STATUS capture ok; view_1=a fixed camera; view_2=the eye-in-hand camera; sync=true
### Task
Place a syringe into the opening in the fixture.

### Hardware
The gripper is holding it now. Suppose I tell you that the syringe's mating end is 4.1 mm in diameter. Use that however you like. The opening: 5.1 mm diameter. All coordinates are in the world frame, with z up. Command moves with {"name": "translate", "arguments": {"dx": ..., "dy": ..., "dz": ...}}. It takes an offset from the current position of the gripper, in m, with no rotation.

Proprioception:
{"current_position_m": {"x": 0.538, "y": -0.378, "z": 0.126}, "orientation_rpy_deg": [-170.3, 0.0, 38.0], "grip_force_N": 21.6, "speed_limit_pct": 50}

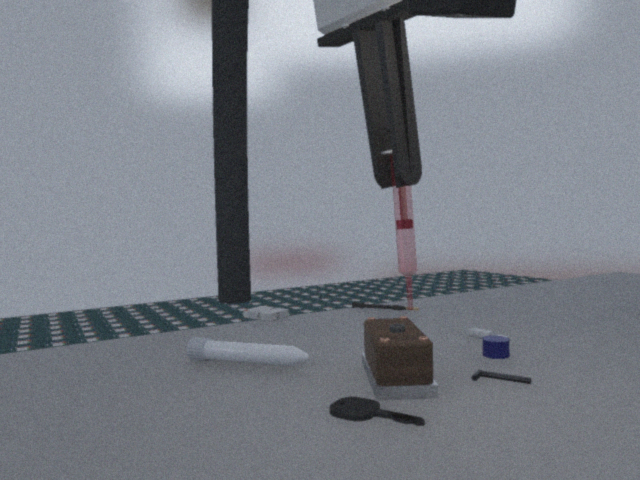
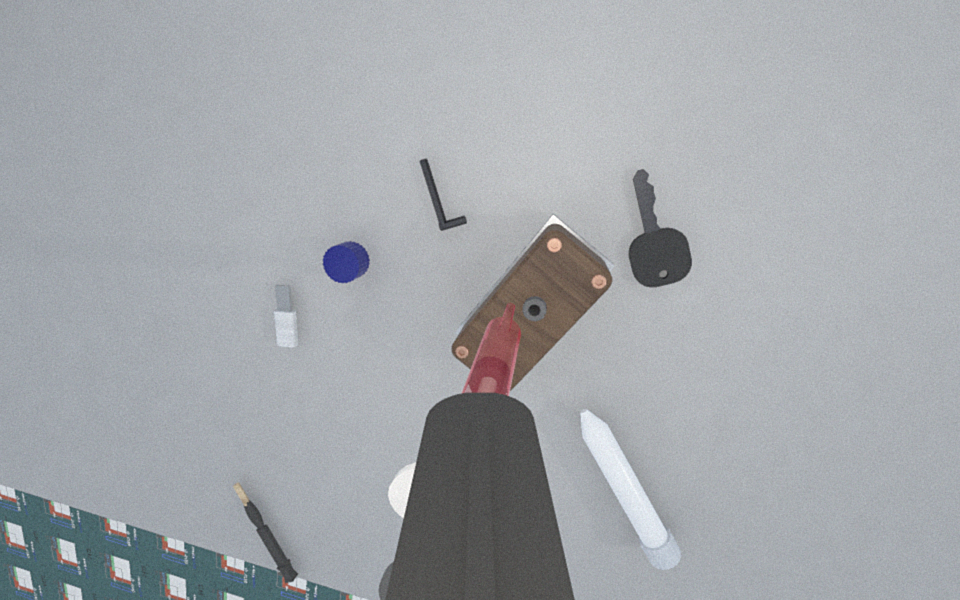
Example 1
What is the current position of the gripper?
{"x": 0.538, "y": -0.378, "z": 0.126}
